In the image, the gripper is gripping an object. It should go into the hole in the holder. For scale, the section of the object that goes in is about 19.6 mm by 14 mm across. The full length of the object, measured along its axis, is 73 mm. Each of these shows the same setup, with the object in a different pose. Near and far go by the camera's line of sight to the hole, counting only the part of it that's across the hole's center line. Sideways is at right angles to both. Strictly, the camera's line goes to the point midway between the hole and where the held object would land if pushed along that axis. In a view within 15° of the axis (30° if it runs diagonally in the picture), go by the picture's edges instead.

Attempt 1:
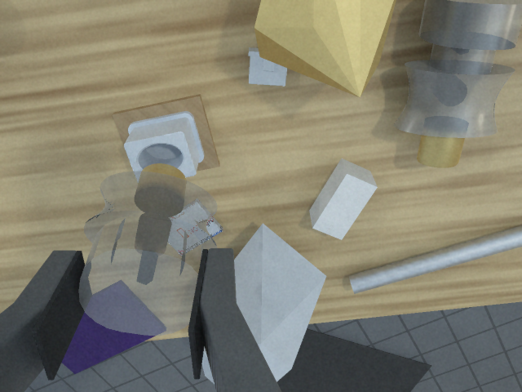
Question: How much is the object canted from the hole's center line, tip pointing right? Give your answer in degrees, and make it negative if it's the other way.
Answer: -4.1
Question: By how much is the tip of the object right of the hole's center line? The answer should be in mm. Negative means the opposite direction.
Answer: 4.0
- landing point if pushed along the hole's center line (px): (169, 161)

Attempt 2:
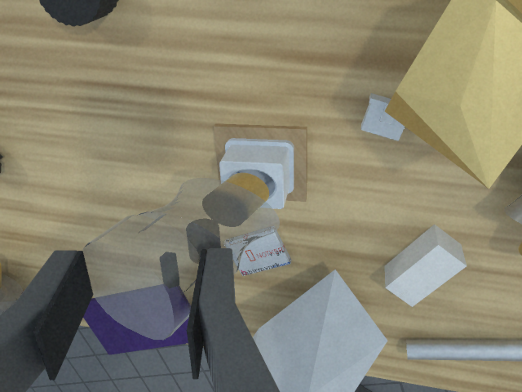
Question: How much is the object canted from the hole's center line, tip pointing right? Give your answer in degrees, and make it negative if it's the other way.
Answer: 17.7
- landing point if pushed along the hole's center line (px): (255, 174)

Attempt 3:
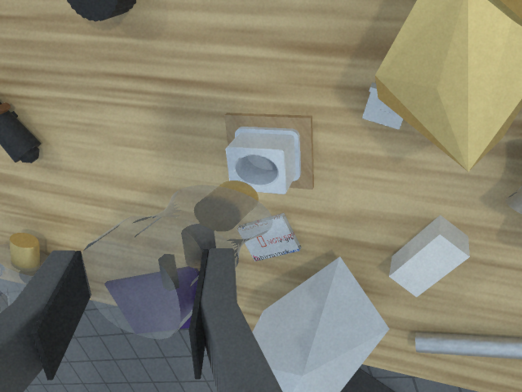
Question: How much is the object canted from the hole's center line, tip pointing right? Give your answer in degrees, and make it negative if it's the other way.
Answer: 8.0
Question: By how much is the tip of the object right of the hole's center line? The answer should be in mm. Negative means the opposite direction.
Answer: 0.0
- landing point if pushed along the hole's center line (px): (255, 171)

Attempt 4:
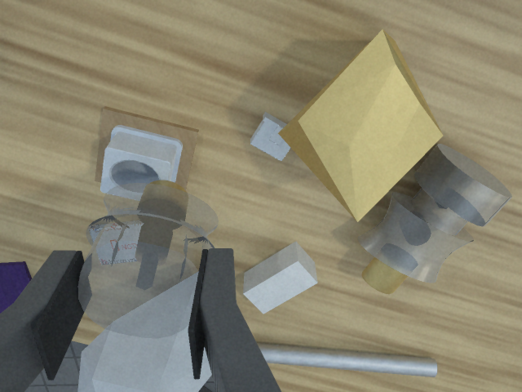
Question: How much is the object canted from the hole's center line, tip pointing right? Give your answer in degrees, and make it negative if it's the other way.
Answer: -1.5
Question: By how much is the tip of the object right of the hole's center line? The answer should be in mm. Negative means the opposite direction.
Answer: 15.1
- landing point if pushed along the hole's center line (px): (166, 193)

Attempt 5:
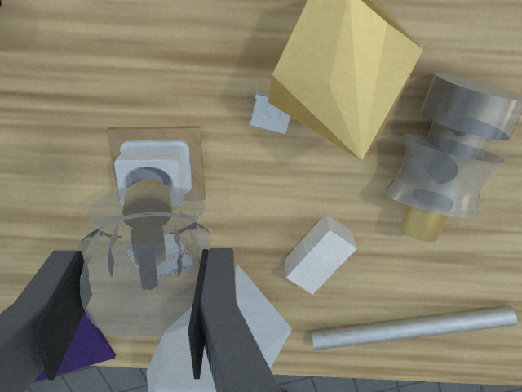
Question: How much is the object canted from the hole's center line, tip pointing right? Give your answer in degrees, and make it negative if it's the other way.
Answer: -9.4
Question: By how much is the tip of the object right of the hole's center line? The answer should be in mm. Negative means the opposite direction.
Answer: 1.8
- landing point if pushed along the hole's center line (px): (151, 187)

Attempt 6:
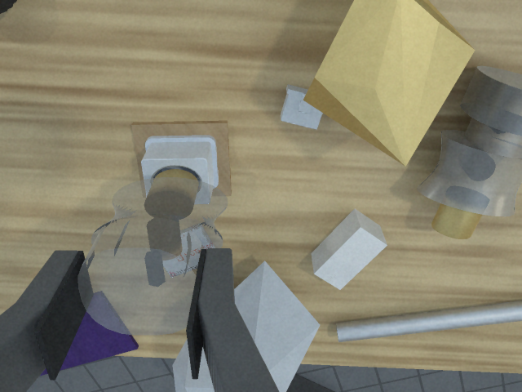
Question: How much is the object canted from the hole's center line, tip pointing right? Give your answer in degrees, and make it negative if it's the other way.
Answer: 0.0
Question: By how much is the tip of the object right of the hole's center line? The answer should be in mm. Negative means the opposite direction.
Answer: 0.0
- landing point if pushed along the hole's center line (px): (176, 182)

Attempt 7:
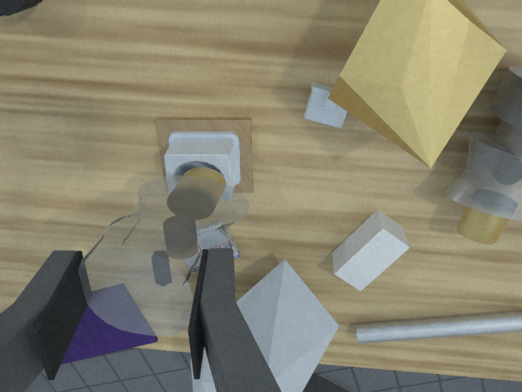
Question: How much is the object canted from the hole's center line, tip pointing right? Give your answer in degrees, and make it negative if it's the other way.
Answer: 7.0
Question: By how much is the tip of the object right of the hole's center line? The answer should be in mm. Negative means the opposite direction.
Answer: 3.0
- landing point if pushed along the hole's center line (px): (205, 178)

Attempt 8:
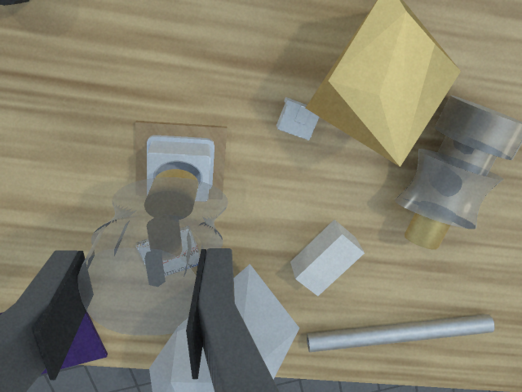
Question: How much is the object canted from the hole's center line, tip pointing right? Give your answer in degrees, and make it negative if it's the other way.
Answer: 4.3
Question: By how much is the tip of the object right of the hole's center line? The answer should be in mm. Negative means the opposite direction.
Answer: -0.5
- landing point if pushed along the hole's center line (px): (177, 174)
